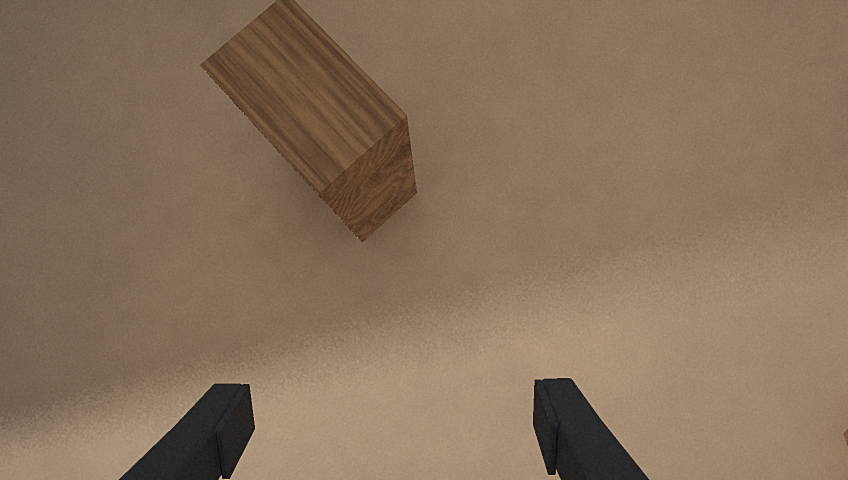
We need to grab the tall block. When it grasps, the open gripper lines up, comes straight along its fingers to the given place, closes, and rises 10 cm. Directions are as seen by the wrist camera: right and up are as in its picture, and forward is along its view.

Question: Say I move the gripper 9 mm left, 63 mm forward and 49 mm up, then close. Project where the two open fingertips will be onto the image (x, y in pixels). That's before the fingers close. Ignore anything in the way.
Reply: (283, 209) and (469, 205)

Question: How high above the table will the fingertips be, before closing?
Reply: 63 mm

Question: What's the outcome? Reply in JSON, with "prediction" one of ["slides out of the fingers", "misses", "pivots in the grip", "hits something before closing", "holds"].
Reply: {"prediction": "slides out of the fingers"}
